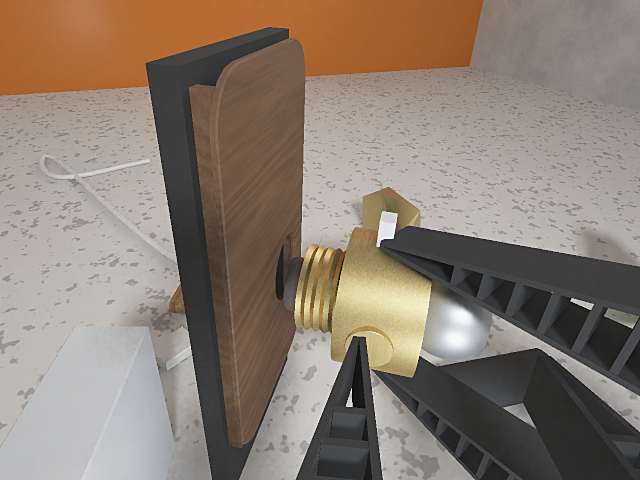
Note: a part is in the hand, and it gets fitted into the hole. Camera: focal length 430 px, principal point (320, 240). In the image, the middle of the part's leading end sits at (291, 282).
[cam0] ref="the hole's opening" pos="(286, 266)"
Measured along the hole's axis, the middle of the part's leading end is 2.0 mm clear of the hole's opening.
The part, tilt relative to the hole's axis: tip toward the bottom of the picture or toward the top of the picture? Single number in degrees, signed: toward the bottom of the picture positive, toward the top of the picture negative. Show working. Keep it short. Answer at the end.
Tip at (291, 282)
50 mm back along its center line: (425, 307)
If it were straight, that would be at (425, 307)
The difference has a component of 0.0 px toward the bottom of the picture
At about 2.81 px/mm, that's 0.0 / 2.81 = 0.0 mm
Its tail end leans asin(0.0 / 50) = 0° that way
Final answer: 0
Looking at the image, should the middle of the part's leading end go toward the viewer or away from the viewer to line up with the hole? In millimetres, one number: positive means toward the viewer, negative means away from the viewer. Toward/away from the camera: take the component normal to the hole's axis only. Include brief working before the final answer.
Tip at (291, 282), hole at (286, 266)
Gap along the axis ≈ 2.0 mm
Pushed straight in, it lands at (286, 281)
Its miss has a component of 2.6 px away from the viewer
Scale that way ≈ 0.63 px/mm
Offset = 2.6 / 0.63 = 4.1 mm
Final answer: 4.1
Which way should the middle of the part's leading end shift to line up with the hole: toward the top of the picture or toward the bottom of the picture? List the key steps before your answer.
Tip at (291, 282), hole at (286, 266)
Gap along the axis ≈ 2.0 mm
Pushed straight in, it lands at (286, 281)
Its miss has a component of 15.5 px toward the bottom of the picture
Scale that way ≈ 2.68 px/mm
Offset = 15.5 / 2.68 = 5.8 mm
Final answer: Up
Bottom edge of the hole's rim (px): (280, 297)
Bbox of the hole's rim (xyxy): [276, 235, 295, 297]
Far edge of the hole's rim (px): (293, 267)
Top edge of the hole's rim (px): (292, 235)
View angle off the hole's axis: 76°
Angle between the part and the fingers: 32°
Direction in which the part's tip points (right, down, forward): [-0.97, -0.16, 0.18]
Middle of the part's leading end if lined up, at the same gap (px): (291, 266)
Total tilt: 0°
